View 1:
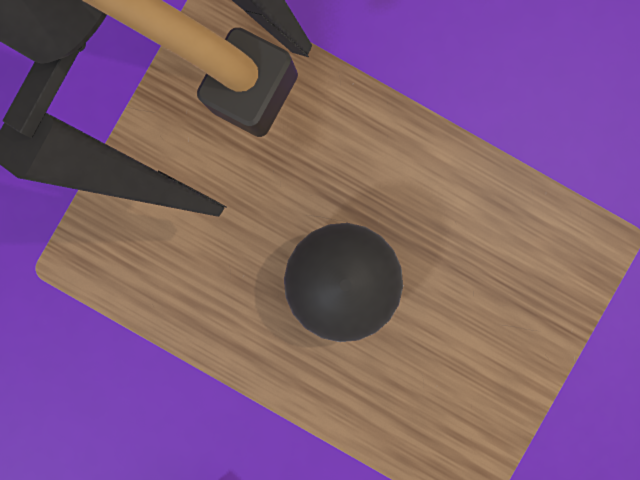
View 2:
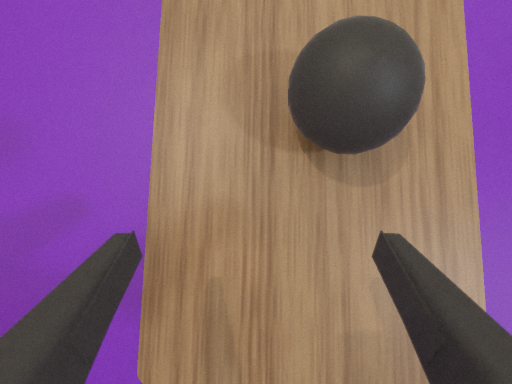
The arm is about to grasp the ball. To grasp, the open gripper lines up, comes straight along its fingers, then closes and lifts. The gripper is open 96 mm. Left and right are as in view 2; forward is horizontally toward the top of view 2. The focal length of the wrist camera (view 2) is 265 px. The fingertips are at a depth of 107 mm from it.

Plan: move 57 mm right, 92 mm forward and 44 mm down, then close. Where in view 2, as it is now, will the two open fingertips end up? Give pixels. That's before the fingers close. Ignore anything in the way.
(271, 84) and (429, 84)

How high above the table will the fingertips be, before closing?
32 mm

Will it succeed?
Yes.

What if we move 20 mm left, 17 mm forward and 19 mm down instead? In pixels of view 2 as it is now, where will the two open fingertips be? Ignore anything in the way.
(116, 204) and (314, 205)

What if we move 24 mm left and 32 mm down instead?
(119, 238) and (301, 238)

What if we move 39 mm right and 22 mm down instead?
(238, 239) and (436, 240)

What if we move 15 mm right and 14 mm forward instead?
(176, 208) and (410, 208)

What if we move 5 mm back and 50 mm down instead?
(175, 245) and (338, 245)

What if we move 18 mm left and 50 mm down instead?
(145, 236) and (307, 236)

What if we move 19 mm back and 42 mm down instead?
(170, 271) and (343, 271)
